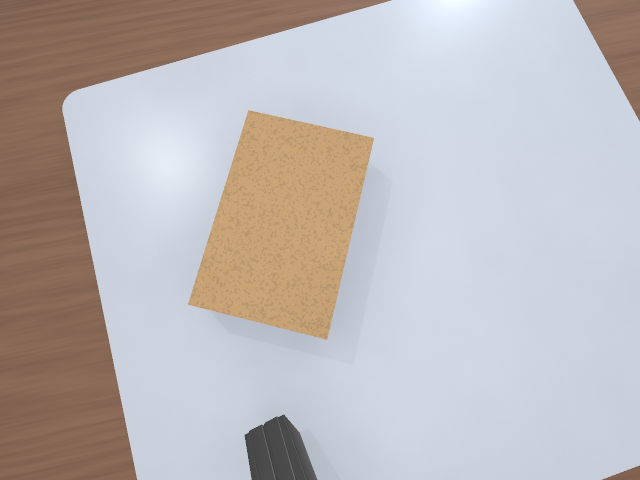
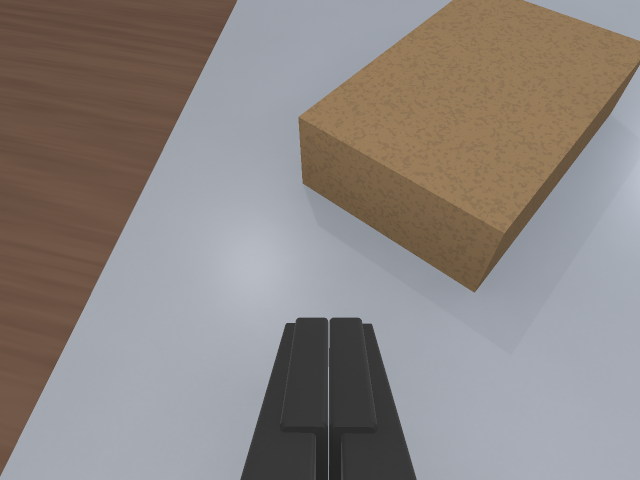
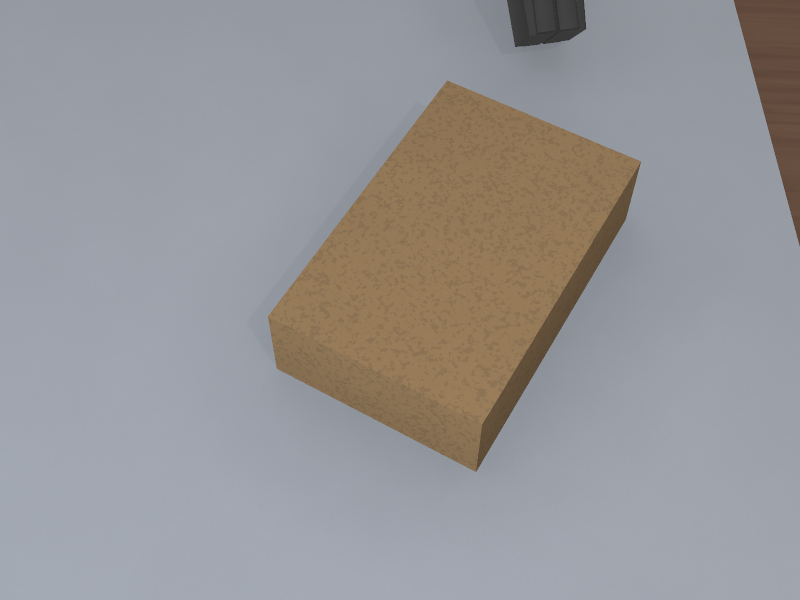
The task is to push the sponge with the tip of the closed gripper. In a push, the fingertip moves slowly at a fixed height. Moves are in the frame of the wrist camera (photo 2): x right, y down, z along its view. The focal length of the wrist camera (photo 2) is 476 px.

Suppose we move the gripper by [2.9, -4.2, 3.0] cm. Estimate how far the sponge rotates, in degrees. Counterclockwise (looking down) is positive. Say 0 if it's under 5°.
0

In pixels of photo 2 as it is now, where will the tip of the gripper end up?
[431, 186]

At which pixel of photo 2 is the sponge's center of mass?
[474, 115]

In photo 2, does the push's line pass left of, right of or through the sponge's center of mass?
Through it
